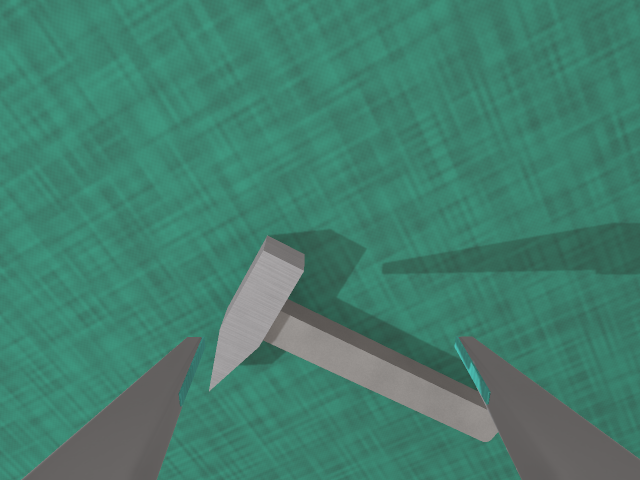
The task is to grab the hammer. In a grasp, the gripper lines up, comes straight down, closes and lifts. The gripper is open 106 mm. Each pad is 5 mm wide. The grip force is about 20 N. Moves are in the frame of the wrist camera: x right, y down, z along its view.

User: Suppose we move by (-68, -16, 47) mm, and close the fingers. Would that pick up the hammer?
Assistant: Yes

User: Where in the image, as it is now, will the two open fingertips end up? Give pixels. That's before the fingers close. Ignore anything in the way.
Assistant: (98, 289) and (299, 290)

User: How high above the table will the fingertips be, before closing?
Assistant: 7 mm

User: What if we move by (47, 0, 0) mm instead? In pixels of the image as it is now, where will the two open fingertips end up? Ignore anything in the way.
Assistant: (316, 341) and (564, 341)

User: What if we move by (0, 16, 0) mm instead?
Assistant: (205, 378) and (454, 377)

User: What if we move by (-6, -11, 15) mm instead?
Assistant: (200, 309) and (432, 310)

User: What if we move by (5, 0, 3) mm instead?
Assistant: (218, 339) and (464, 339)

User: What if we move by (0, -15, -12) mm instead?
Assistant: (197, 311) and (464, 311)

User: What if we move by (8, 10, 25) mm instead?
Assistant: (235, 351) and (456, 350)

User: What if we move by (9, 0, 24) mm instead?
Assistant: (236, 330) and (458, 330)
